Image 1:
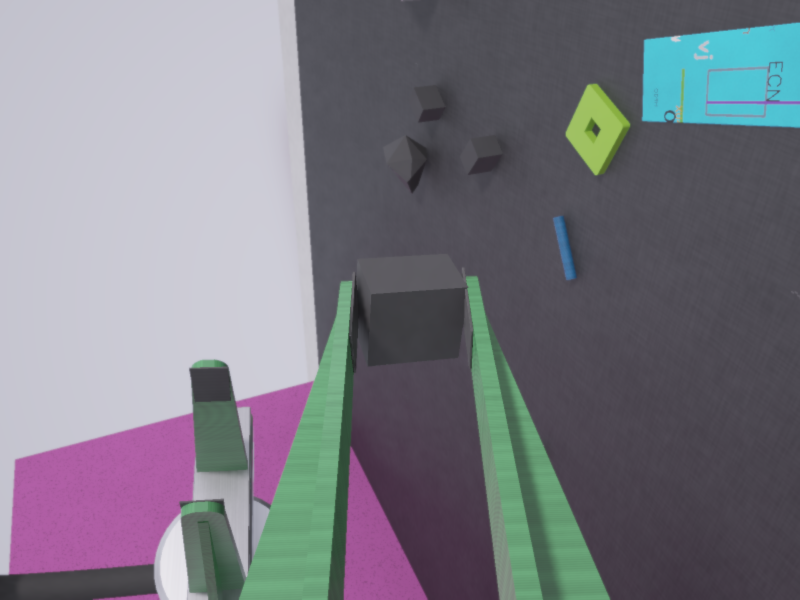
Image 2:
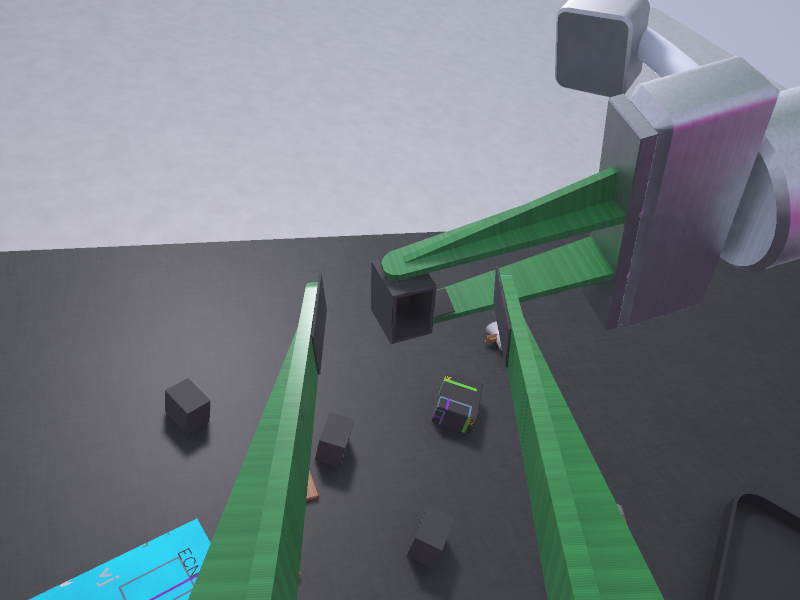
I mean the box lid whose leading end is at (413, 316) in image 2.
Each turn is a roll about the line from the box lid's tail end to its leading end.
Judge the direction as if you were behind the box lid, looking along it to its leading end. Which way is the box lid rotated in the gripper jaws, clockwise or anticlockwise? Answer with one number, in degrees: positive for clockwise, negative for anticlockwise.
-13.5
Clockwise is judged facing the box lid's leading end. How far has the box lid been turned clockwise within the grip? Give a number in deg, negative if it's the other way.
13.5
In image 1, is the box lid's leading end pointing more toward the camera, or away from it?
Away
